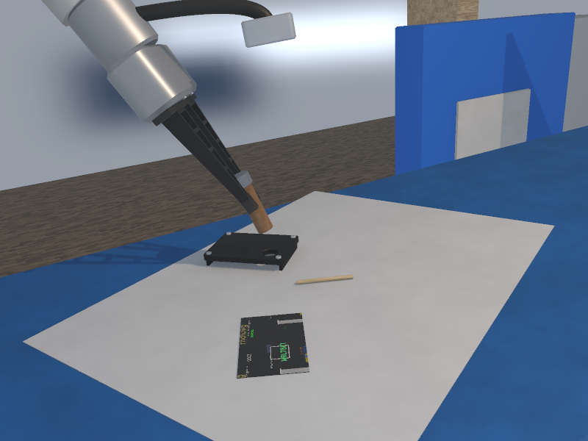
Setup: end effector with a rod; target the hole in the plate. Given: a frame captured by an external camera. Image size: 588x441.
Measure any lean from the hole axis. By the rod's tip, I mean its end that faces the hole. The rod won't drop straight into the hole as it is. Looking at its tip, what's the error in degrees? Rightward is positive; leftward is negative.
+21°

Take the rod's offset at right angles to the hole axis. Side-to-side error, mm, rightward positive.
-2 mm

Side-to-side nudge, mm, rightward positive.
2 mm

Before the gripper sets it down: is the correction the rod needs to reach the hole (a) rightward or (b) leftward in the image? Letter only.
a
